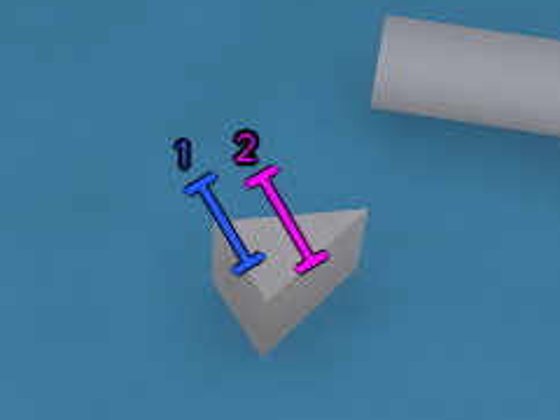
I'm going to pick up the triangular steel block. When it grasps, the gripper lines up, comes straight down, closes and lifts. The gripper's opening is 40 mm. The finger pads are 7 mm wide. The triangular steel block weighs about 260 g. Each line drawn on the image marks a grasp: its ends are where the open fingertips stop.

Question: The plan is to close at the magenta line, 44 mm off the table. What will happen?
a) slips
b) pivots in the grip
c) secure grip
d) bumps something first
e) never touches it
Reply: e
